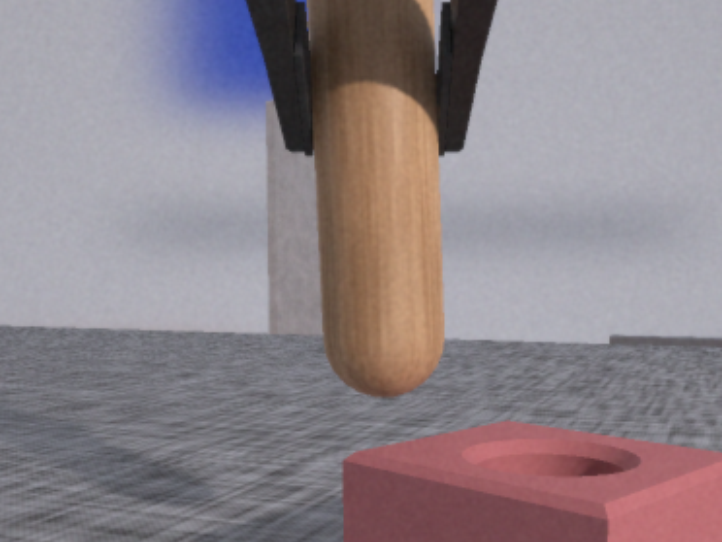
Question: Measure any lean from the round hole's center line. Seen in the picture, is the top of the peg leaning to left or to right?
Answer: left
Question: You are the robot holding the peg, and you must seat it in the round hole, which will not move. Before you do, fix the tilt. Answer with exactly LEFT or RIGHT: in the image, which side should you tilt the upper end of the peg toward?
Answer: RIGHT
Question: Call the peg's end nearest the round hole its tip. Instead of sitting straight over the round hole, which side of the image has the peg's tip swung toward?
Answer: Right
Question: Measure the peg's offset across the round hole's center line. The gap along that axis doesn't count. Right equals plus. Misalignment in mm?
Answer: -20.7 mm
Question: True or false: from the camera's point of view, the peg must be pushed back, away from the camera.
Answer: False
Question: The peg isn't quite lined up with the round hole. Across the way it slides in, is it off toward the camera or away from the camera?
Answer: away
